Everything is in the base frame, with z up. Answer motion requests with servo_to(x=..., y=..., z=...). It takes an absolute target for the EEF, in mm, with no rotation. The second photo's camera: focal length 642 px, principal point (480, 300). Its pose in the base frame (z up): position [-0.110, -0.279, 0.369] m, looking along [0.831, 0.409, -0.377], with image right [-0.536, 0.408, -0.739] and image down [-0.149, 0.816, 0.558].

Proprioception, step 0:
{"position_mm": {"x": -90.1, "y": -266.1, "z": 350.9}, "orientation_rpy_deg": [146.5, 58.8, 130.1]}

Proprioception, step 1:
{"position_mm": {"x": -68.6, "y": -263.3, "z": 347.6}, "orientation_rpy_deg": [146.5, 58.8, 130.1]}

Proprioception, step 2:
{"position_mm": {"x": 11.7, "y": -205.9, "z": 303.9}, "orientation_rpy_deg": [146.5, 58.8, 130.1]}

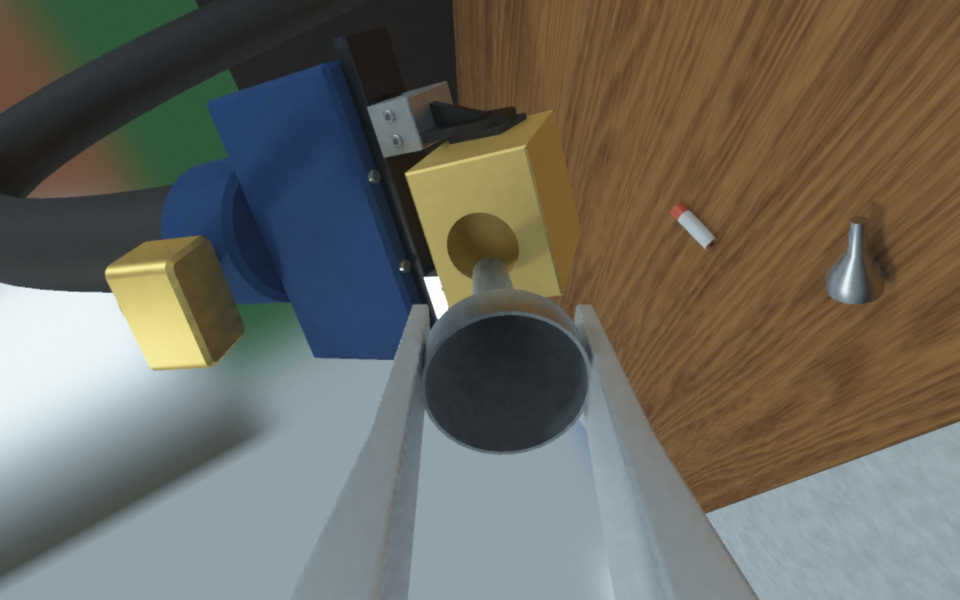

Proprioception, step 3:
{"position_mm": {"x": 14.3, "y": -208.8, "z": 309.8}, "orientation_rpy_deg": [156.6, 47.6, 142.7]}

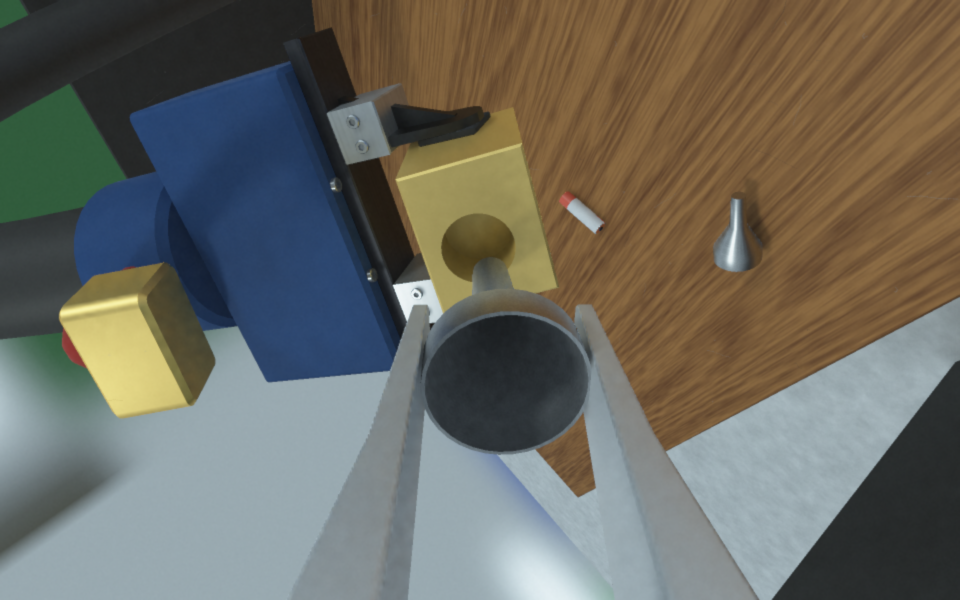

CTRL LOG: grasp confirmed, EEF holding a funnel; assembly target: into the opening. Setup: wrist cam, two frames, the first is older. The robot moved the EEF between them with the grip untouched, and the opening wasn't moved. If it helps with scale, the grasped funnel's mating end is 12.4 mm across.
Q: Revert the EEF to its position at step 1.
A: servo_to(x=-68.6, y=-263.3, z=347.6)

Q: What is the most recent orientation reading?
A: [156.6, 47.6, 142.7]

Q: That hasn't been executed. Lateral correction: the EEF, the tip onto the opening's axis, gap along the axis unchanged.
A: servo_to(x=14.8, y=-215.2, z=310.5)
